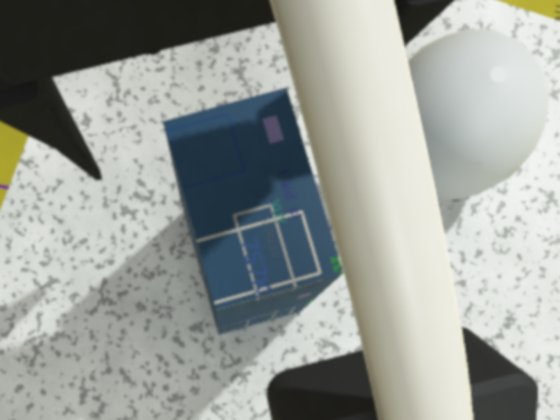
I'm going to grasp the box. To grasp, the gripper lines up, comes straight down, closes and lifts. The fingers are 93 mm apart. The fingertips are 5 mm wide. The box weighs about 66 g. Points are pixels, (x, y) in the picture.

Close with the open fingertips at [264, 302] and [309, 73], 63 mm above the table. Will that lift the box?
No.
